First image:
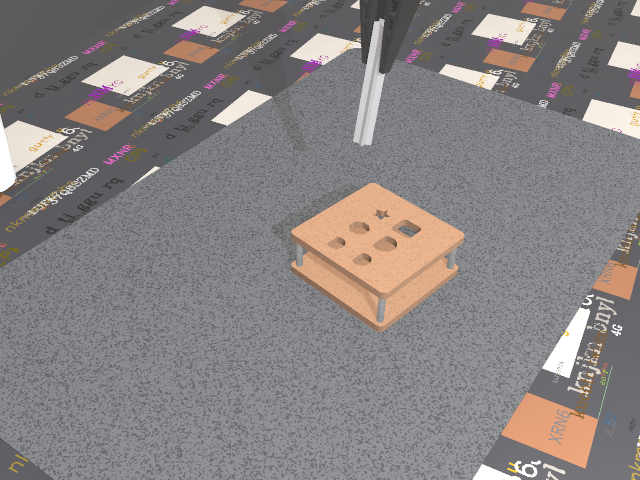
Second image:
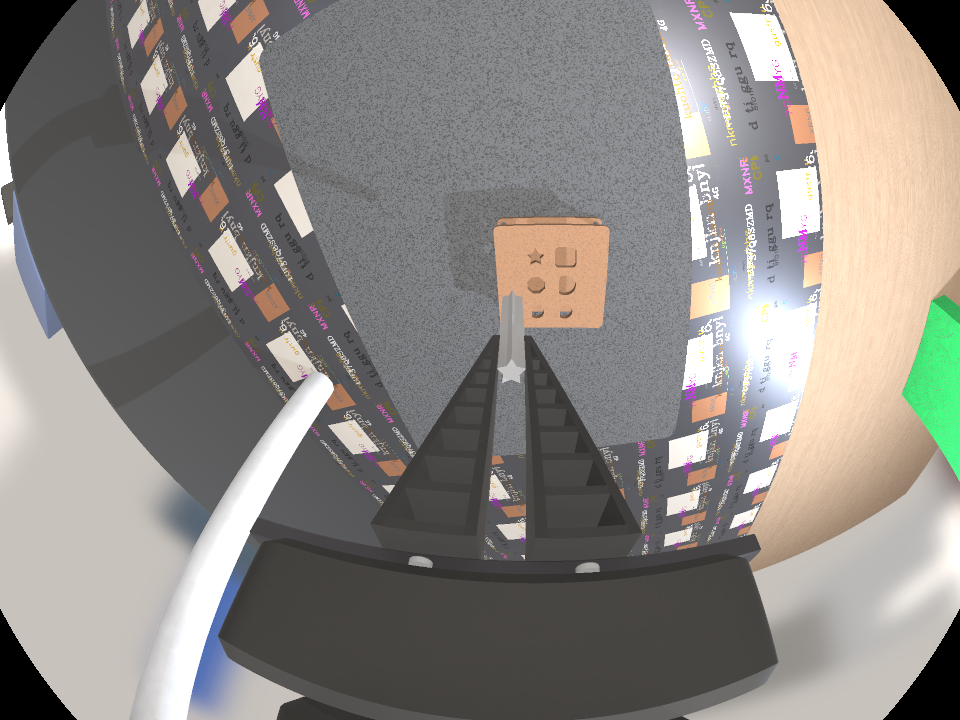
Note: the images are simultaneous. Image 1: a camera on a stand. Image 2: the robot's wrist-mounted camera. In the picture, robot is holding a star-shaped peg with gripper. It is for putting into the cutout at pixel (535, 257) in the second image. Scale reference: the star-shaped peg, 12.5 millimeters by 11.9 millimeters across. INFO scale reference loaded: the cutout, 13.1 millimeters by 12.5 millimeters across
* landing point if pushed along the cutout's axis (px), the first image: (357, 210)
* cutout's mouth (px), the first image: (381, 213)
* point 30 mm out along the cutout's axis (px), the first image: (384, 180)

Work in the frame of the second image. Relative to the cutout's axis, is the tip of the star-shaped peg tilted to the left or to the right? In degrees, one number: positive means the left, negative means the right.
+3

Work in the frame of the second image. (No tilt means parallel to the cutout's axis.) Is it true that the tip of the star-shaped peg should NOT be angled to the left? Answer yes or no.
yes

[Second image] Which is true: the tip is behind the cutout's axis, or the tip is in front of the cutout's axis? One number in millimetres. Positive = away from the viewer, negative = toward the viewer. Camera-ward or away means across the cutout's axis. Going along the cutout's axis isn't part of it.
+10.8

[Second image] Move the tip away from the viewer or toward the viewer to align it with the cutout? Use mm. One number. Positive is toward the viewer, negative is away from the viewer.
+10.8
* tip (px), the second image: (512, 299)

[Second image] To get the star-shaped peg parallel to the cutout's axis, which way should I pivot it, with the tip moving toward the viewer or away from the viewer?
toward

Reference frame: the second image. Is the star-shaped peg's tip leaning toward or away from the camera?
It's leaning away from the camera.
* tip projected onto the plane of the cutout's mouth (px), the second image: (516, 268)
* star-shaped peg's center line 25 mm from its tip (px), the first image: (368, 109)

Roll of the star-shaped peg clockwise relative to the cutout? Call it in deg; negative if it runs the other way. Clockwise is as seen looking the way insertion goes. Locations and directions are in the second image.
+3
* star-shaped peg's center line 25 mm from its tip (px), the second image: (512, 314)
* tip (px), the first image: (362, 141)
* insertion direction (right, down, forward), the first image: [-0.03, 0.77, 0.64]
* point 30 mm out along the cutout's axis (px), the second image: (535, 270)

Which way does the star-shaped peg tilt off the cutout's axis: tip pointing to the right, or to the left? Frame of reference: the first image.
left

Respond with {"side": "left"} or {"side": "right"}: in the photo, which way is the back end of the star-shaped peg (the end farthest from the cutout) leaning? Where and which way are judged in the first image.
{"side": "right"}
